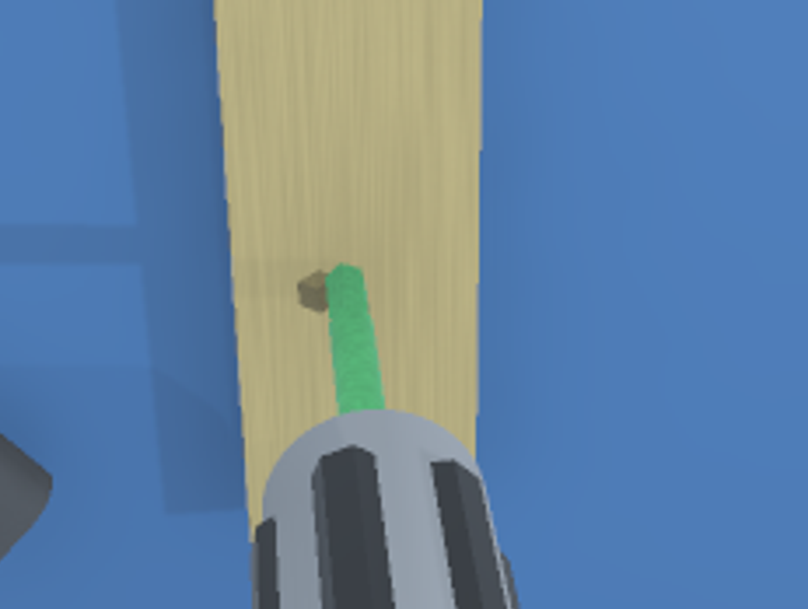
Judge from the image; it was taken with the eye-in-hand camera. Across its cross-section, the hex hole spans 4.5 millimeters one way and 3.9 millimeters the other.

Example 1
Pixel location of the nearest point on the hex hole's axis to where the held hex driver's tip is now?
(320, 295)
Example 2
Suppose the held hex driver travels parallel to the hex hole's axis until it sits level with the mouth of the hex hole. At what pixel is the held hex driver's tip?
(344, 278)
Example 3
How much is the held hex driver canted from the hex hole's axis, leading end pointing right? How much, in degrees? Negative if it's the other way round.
1
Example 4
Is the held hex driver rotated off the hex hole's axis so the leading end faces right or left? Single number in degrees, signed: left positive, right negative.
-1
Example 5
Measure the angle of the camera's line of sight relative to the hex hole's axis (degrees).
29 degrees
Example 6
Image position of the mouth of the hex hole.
(319, 291)
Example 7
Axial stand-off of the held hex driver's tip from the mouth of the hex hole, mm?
1 mm
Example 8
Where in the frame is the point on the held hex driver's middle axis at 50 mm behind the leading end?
(380, 558)
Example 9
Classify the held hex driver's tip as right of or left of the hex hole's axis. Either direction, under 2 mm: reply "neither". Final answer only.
right
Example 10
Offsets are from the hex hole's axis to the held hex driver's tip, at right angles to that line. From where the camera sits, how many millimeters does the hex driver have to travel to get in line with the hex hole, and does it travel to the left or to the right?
2 mm, to the left
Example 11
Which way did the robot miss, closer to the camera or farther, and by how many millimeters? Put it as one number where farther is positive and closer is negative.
-1 mm
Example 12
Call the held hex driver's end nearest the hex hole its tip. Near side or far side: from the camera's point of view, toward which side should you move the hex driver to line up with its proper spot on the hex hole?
Far side
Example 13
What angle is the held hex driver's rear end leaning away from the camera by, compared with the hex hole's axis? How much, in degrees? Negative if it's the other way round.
-6
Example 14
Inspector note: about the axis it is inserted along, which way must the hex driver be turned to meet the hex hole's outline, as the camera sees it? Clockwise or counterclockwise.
clockwise
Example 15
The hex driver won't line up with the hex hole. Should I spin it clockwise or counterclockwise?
Spin it 10° clockwise.
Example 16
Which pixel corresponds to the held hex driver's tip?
(345, 281)
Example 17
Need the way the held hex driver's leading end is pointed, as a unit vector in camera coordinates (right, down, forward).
[-0.05, -0.58, 0.81]
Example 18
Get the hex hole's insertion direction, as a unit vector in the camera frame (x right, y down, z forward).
[-0.08, -0.65, 0.75]
